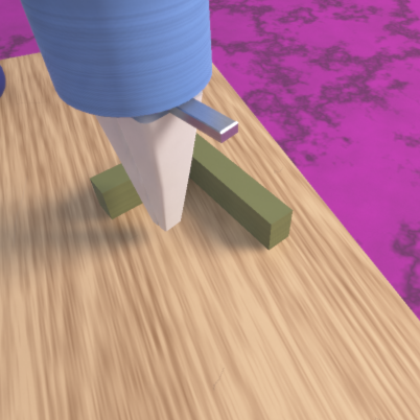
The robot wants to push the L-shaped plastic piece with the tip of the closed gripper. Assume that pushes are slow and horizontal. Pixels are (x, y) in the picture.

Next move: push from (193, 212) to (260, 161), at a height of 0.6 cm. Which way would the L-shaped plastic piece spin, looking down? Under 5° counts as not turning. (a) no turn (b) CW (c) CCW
c
